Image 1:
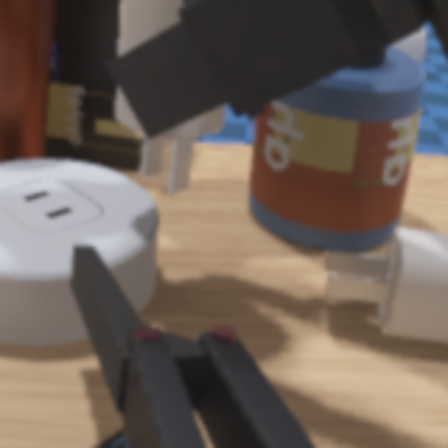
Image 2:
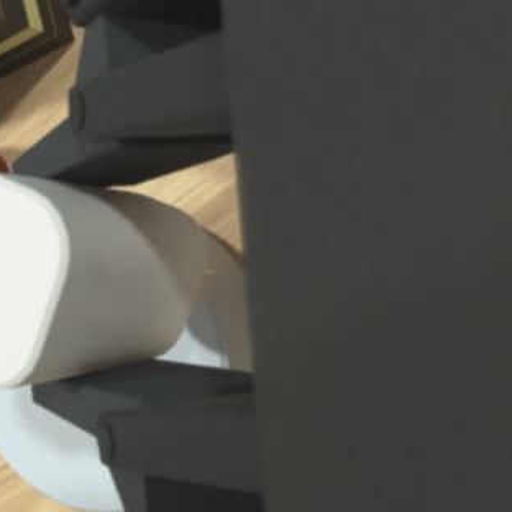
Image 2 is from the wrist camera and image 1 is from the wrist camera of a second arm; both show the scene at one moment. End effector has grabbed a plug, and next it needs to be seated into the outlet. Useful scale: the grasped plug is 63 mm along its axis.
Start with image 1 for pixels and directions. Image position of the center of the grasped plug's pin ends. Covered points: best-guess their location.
[164, 184]
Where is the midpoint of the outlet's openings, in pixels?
[47, 204]
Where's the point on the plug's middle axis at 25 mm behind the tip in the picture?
[171, 101]
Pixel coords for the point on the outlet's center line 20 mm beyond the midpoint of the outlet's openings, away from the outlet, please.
[45, 142]
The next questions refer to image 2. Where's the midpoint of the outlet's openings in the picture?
[79, 342]
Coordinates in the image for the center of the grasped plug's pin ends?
[180, 274]
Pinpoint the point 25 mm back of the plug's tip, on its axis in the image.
[118, 275]
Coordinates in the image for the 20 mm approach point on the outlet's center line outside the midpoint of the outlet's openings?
[27, 354]
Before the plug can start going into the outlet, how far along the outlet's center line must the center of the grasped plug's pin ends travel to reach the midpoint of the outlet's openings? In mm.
9 mm
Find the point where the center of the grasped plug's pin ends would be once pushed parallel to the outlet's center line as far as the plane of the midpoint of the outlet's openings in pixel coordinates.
[200, 271]
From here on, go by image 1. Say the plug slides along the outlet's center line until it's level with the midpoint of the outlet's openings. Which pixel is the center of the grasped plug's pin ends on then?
[163, 211]
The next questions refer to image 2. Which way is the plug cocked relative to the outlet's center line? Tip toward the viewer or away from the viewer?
away
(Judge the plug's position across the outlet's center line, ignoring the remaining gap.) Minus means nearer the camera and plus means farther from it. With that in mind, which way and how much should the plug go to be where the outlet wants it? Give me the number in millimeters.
+33 mm
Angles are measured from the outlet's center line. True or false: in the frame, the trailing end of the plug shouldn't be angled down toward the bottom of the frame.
False
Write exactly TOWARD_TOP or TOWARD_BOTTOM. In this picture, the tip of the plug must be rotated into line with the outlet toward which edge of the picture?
TOWARD_TOP
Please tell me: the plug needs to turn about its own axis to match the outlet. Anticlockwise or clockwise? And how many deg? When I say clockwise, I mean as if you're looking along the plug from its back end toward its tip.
1° anticlockwise
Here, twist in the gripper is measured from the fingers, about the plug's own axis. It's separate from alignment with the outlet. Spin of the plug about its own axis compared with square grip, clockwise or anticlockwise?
clockwise
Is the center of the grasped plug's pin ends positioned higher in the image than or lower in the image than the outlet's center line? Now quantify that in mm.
10 mm higher
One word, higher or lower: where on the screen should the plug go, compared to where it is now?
lower
